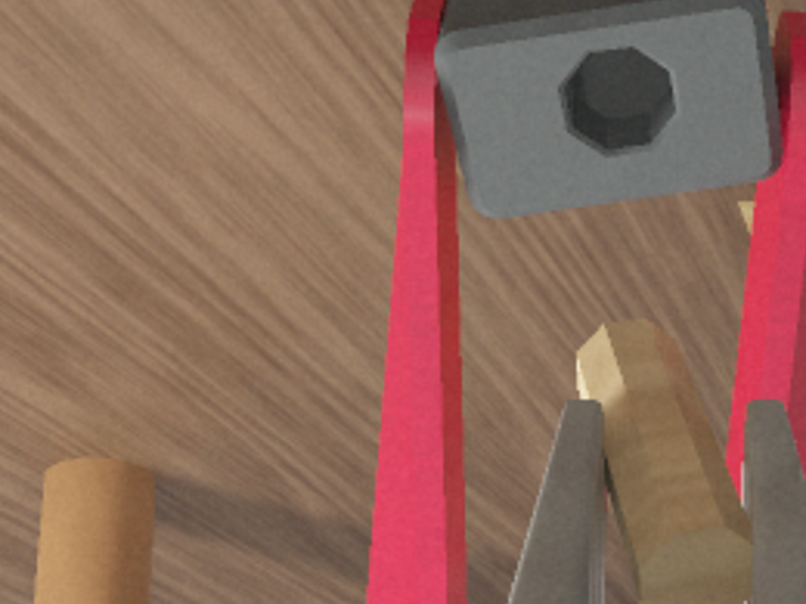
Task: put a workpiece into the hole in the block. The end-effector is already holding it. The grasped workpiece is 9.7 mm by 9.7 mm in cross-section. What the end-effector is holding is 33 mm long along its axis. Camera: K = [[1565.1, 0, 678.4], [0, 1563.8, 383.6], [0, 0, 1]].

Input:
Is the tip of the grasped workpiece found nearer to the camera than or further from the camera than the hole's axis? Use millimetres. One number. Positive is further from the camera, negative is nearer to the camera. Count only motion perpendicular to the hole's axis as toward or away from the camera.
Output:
15.2
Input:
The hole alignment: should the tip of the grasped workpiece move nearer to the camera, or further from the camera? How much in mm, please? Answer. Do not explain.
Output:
Nearer, 15.2 mm
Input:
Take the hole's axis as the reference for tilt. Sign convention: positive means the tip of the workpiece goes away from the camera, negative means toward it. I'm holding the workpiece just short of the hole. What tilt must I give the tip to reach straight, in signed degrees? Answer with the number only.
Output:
-2
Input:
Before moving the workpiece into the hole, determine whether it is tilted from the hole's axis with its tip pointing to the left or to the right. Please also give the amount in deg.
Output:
Left, 10°
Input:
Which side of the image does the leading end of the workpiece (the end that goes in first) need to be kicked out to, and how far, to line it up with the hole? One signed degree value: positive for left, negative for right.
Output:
-10°
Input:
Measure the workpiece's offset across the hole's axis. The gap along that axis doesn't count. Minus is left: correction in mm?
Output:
-1.0 mm
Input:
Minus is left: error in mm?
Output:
1.0 mm
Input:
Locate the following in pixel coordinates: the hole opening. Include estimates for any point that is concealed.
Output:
[620, 101]
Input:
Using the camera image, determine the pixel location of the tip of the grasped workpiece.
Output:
[627, 364]
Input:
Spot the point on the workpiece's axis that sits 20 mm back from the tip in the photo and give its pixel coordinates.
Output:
[668, 485]
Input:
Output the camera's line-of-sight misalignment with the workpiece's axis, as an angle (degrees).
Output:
33°
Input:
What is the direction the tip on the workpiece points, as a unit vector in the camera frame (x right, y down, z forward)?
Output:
[-0.20, -0.53, 0.82]
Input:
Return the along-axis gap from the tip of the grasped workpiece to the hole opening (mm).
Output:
26.8 mm
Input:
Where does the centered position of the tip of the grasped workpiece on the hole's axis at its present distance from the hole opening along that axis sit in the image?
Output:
[618, 225]
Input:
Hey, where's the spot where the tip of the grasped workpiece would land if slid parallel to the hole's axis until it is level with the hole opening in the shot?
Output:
[627, 229]
